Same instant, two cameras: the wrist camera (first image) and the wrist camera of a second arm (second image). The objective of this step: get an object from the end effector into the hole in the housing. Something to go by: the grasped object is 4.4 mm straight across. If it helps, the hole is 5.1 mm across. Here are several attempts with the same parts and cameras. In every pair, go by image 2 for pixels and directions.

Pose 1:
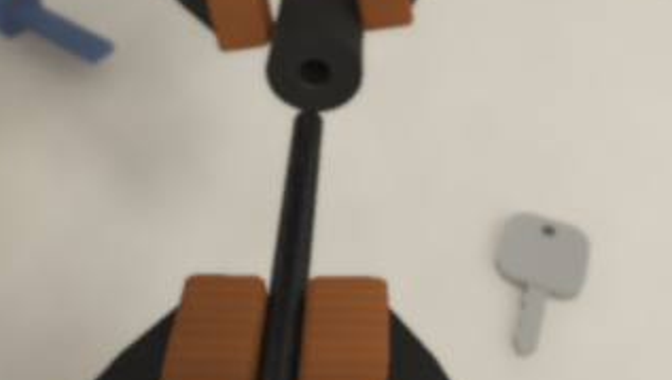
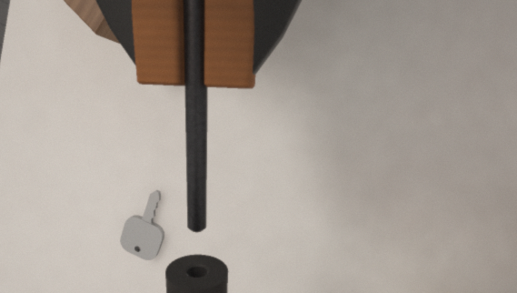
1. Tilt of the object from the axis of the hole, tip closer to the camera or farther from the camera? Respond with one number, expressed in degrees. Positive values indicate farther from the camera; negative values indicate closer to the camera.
0
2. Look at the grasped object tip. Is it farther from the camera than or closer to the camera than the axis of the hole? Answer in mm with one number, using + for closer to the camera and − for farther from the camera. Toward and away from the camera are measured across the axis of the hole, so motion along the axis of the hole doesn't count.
0.0

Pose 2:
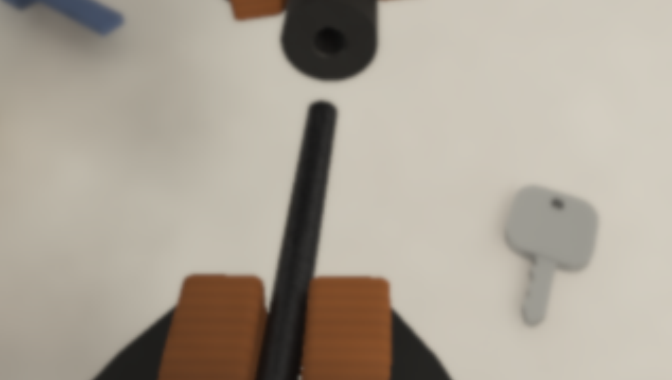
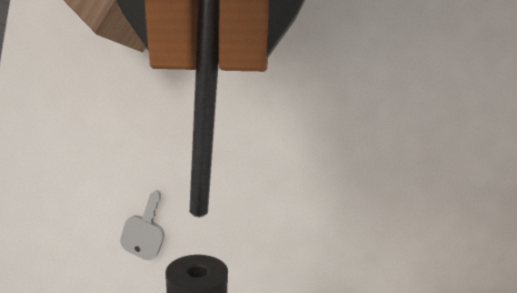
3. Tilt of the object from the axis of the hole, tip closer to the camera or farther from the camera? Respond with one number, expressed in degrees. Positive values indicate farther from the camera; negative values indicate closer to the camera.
-1
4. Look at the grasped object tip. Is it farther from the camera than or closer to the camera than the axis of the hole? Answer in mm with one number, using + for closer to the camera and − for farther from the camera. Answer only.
-1.4

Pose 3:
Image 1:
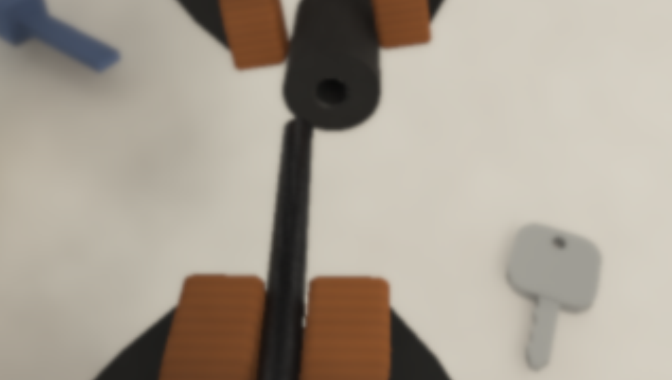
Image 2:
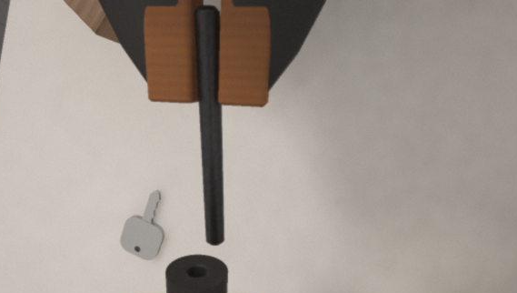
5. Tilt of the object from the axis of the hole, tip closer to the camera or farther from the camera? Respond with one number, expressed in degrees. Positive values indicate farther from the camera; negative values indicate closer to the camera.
2
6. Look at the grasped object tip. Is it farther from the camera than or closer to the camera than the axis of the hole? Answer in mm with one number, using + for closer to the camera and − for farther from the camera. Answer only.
1.0

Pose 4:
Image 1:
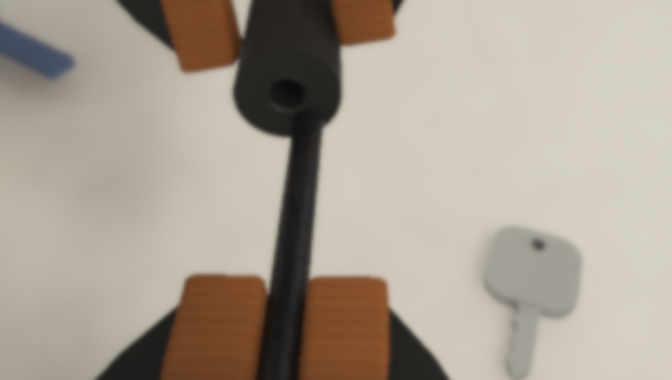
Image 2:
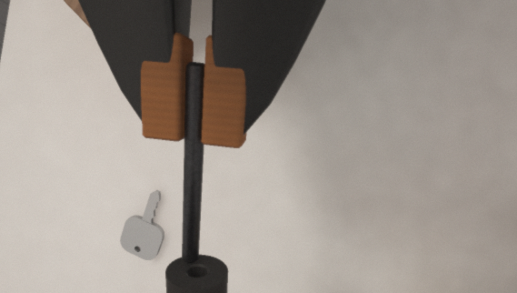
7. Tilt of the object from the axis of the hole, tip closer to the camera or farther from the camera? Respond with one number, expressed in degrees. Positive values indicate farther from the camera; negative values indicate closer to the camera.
1
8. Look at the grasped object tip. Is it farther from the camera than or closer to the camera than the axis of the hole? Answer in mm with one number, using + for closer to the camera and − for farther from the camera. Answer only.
-4.6
